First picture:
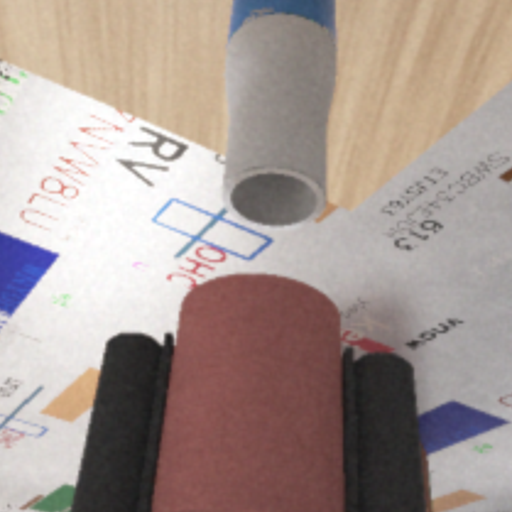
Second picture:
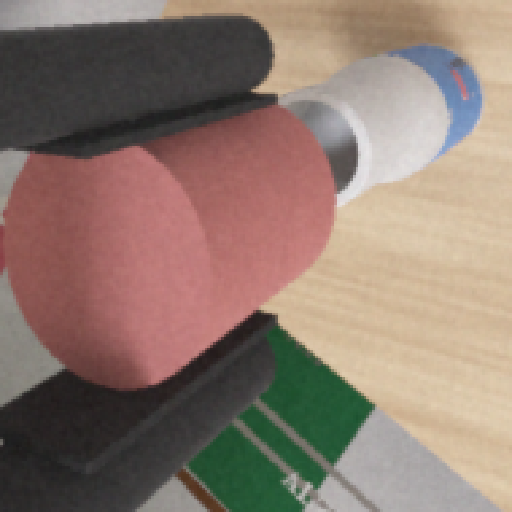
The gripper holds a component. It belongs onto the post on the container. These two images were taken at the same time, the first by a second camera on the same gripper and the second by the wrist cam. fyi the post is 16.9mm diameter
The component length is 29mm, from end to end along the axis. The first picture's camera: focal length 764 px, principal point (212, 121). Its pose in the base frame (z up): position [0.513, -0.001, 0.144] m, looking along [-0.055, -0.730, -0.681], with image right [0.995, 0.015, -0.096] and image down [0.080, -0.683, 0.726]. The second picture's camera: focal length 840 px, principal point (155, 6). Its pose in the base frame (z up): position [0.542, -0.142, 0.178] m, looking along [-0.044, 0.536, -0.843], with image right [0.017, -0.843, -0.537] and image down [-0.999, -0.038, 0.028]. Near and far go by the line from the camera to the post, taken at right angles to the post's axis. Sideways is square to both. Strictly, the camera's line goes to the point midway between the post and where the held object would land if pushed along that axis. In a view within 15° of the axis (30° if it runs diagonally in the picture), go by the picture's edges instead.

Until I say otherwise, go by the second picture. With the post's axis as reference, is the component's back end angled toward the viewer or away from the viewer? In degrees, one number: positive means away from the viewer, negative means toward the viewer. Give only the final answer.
0

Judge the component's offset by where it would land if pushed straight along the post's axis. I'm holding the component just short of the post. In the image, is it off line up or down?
down

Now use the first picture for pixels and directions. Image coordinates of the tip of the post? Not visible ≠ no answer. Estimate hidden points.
(273, 200)

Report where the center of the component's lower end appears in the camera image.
(259, 315)

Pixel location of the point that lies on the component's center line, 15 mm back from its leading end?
(253, 420)

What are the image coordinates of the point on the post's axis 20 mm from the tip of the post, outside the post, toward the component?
(267, 313)

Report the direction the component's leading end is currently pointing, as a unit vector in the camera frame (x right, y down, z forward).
[0.10, -0.73, 0.68]

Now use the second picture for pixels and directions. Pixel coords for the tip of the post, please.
(310, 149)

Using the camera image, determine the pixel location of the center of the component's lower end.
(244, 189)

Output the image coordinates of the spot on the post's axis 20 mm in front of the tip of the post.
(245, 179)

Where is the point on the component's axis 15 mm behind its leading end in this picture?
(179, 220)

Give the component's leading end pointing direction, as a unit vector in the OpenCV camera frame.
[0.53, -0.03, 0.85]

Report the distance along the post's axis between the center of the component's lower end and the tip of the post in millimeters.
20 mm

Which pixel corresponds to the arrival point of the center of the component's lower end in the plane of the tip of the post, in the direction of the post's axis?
(310, 157)

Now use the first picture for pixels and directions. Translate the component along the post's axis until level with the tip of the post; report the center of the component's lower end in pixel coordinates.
(266, 200)

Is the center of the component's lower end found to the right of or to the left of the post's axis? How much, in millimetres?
1 mm left
